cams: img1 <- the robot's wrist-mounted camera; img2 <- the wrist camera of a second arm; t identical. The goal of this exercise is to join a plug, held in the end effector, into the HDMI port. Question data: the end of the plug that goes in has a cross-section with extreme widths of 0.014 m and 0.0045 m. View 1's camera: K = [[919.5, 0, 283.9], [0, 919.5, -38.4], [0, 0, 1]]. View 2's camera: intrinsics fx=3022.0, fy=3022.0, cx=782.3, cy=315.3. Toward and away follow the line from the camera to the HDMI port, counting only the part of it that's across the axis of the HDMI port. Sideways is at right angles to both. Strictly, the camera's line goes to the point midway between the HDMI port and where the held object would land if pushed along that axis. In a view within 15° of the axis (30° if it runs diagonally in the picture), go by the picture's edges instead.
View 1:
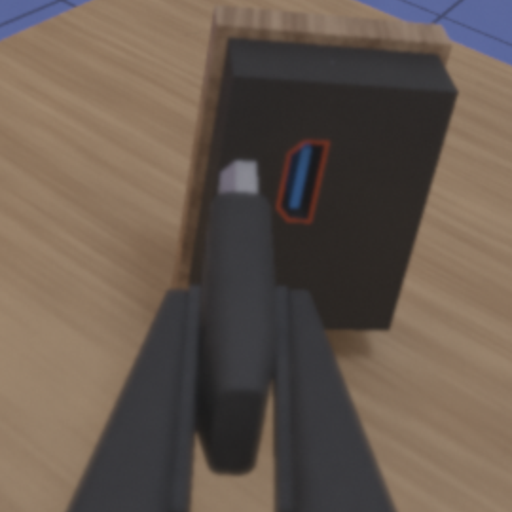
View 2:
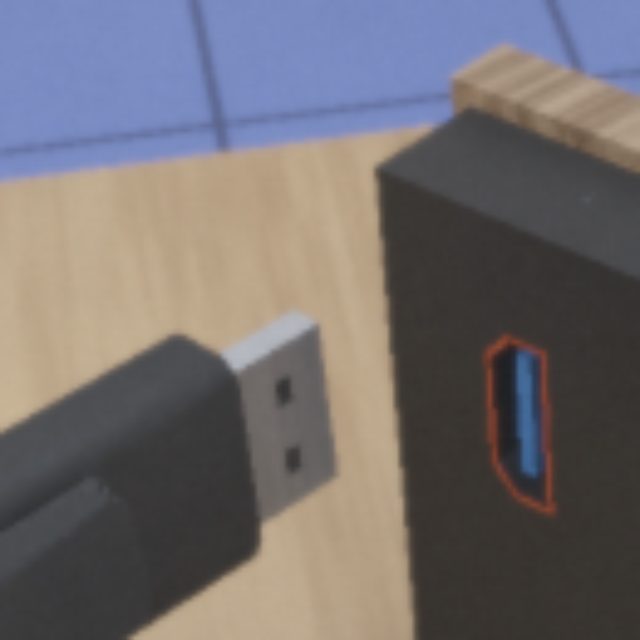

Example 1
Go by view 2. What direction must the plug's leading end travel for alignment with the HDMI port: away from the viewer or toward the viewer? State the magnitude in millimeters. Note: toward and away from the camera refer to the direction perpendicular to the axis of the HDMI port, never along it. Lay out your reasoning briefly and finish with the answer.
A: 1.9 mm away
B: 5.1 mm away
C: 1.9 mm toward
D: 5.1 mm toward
View 2: tip at (310, 388), HDMI port at (519, 421)
View 1: tip at (233, 201), HDMI port at (301, 181)
Let g be the gap along the axis, d the offset away from view 2's camera, and s the offset downward in view 2
s ≈ -11.3 mm
In view 2 it looks 10.9 mm out along the axis: 0.8 g + 0.6 d + 0.02 s = 10.9
In view 1 it looks -9.7 mm across the axis (right is positive): -0.9 d + 0.45 s = -9.7
Solving: g = 10.1 mm, d = 5.1 mm
Final answer: D
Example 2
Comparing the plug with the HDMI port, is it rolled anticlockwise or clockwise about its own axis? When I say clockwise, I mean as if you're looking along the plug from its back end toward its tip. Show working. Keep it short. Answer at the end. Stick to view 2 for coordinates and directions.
Across its tip, its midline runs from (300, 311) to (320, 463)
Matched to the HDMI port, that would run from (302, 312) to (318, 462)
So it's rolled about 2° anticlockwise
Final answer: Anticlockwise
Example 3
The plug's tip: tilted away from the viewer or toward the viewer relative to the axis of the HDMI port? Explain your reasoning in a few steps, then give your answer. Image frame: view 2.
Tip at (310, 388)
10 mm back along its center line: (208, 450)
If it were straight, that would be at (216, 454)
The difference has a component of 3.7 px away from the viewer
At about 7.33 px/mm, that's 3.7 / 7.33 = 0.5 mm
Its back end leans asin(0.5 / 10) = 3° that way, so its tip points toward the viewer
Final answer: Toward
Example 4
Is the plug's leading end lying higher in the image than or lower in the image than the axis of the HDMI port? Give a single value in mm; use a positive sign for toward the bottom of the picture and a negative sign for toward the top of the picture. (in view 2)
-11.3
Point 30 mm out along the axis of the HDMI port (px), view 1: (336, 338)
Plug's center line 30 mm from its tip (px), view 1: (235, 381)
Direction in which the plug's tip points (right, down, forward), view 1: [-0.06, -0.42, 0.91]
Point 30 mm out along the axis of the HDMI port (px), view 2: (242, 632)
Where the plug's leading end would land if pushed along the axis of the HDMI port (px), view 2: (399, 326)
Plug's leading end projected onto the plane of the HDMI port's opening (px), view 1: (228, 156)
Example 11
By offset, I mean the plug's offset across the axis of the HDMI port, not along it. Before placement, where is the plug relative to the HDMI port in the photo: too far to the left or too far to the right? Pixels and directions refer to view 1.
It's too far to the left.
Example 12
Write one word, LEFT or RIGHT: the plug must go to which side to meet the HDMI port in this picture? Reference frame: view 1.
RIGHT
